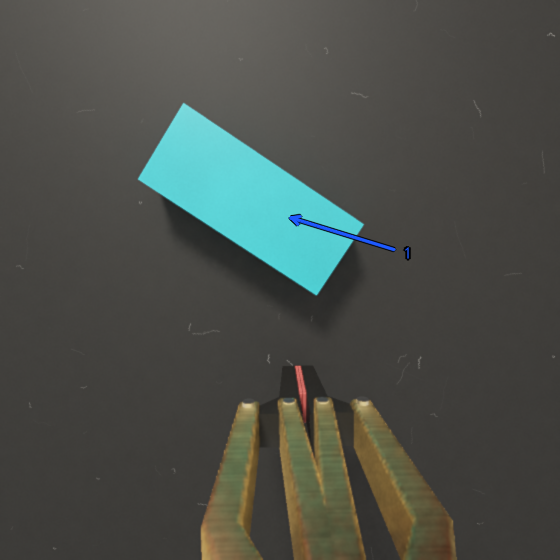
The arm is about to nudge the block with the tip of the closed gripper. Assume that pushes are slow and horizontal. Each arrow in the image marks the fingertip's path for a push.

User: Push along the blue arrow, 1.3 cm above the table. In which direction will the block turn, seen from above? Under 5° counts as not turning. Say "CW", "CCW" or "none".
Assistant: none

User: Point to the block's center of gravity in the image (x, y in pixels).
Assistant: [254, 205]
